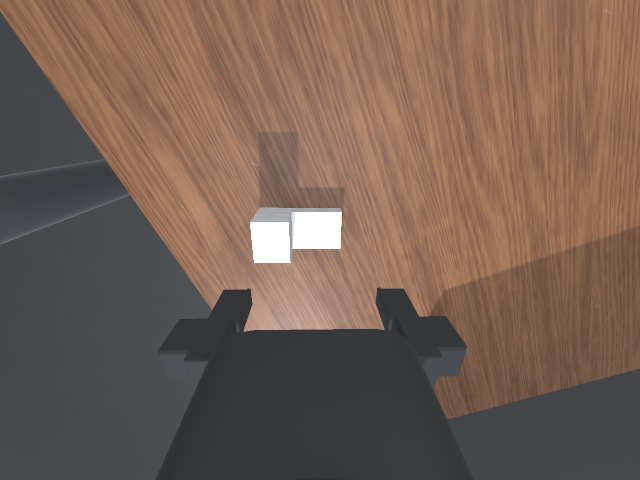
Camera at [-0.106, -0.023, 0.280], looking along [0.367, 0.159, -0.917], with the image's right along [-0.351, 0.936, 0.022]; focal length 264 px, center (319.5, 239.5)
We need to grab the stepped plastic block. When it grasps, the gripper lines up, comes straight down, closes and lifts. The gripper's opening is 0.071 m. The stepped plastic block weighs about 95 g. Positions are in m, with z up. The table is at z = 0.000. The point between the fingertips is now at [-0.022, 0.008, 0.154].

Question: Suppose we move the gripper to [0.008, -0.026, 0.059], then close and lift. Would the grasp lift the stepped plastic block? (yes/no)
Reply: no

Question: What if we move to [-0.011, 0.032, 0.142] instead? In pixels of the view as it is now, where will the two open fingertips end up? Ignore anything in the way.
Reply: [288, 309] and [398, 308]

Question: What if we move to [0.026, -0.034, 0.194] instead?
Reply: [120, 403] and [272, 400]

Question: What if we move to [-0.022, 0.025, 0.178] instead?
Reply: [276, 334] and [418, 333]

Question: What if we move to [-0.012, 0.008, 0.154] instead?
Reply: [247, 310] and [368, 309]

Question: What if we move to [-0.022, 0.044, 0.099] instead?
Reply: [312, 267] and [402, 266]

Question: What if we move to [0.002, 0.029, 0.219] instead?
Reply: [253, 461] and [434, 457]

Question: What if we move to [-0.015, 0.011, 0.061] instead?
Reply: [275, 242] and [354, 241]

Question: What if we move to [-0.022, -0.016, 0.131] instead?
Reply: [223, 264] and [334, 263]
